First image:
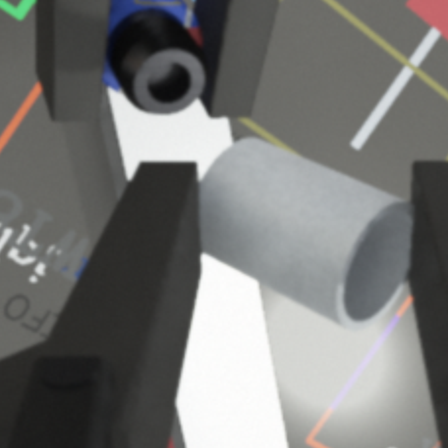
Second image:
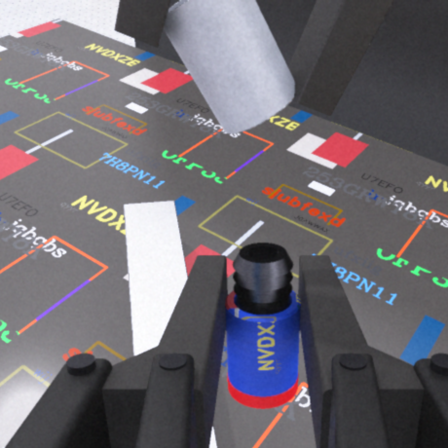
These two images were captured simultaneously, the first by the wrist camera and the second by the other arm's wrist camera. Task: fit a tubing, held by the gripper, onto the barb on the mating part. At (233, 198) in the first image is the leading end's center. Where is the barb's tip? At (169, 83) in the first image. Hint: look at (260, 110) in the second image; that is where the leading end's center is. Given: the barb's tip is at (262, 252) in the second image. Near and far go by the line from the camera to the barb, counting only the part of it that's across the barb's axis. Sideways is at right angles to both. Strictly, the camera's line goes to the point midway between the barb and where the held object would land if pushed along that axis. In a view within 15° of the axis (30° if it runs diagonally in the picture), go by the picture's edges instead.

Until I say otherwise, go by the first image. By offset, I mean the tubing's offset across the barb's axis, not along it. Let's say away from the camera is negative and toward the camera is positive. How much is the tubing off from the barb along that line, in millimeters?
-1.9 mm
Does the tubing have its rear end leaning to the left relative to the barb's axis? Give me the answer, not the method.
No
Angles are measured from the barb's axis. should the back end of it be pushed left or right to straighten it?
left
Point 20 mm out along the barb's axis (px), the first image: (205, 141)
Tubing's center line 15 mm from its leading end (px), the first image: (316, 237)
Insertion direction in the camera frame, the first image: [-0.35, -0.56, 0.75]
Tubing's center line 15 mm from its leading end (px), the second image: (225, 44)
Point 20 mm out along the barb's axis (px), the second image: (262, 172)
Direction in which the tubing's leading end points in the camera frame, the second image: [0.48, 0.71, 0.52]
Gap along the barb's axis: 33.0 mm
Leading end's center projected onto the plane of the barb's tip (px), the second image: (261, 248)
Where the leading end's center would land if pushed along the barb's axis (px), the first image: (170, 94)
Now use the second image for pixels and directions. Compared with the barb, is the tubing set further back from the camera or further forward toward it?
Further back
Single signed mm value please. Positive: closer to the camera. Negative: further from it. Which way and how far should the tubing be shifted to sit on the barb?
2.0
